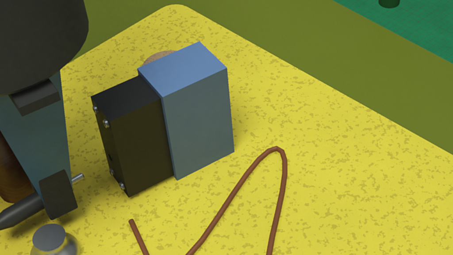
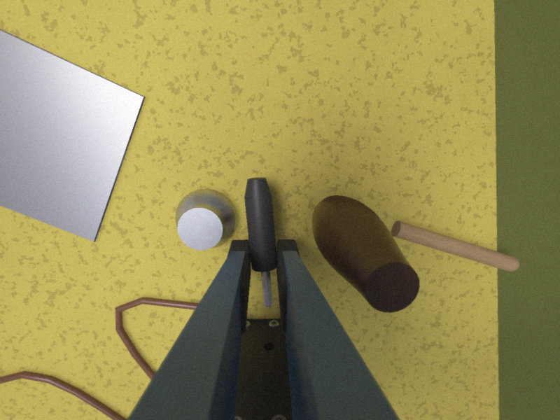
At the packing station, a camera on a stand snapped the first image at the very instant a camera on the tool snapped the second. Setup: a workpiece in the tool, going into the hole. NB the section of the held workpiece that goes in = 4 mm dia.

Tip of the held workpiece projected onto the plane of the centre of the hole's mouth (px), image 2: [268, 341]
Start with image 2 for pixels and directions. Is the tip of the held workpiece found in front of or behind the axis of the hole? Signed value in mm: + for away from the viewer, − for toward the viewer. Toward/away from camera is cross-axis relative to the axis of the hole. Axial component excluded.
+3
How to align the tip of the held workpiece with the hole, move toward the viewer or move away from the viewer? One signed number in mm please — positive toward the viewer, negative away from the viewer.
+3
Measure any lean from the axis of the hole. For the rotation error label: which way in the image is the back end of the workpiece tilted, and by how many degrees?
Left, 5°
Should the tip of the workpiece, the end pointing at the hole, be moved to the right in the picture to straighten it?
No
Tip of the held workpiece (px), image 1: [83, 175]
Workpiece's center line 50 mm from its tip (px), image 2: [257, 190]
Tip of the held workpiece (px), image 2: [268, 305]
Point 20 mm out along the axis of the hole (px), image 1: [78, 172]
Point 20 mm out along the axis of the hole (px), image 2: [269, 305]
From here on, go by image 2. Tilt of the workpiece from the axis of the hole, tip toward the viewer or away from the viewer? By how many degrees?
Toward, 1 deg
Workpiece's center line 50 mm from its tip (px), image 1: [4, 220]
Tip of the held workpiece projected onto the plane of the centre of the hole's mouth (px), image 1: [111, 161]
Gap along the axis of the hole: 18 mm
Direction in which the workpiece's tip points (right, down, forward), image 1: [0.79, -0.48, 0.38]
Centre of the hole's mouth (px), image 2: [268, 346]
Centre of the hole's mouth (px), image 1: [110, 157]
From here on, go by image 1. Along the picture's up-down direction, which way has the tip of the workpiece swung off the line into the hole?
Upward
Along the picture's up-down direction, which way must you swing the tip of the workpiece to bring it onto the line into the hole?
Downward
